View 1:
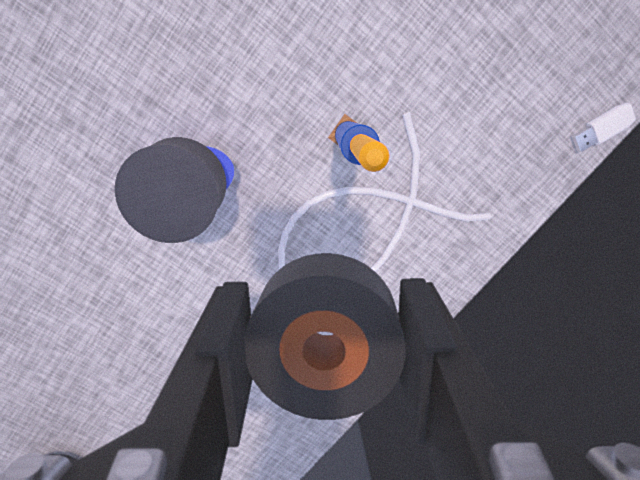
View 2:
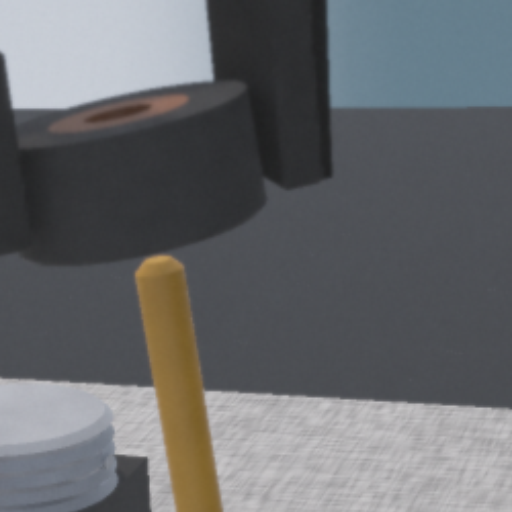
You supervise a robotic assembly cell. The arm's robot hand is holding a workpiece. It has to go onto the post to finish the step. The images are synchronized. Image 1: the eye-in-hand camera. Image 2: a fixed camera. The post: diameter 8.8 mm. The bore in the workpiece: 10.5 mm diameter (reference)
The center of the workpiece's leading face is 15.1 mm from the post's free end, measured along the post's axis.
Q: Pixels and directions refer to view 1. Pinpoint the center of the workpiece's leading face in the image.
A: (326, 318)

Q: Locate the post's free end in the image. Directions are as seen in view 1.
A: (374, 157)

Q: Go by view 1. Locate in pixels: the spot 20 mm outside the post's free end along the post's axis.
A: (384, 165)

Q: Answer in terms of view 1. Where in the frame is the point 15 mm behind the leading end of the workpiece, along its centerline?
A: (324, 345)

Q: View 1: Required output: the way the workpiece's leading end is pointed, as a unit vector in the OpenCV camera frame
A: [0.05, -0.27, 0.96]

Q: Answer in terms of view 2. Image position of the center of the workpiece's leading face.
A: (141, 229)

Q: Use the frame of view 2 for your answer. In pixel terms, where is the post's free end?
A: (157, 259)

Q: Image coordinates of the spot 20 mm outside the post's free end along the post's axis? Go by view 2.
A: (139, 148)

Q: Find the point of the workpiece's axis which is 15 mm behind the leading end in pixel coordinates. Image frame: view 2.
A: (121, 132)

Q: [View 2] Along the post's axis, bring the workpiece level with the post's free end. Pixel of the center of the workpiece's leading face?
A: (157, 323)

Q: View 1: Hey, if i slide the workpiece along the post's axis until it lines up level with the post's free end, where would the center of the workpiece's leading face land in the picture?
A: (326, 296)

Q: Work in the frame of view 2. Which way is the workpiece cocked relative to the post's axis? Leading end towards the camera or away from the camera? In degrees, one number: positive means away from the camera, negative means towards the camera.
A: 0

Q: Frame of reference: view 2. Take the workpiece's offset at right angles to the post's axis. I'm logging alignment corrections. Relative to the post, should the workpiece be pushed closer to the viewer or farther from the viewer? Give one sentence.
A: It should be pushed farther from the viewer.

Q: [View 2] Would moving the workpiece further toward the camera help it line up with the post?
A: No

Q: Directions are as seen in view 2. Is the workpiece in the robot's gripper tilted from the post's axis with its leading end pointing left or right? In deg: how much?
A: right, 2°
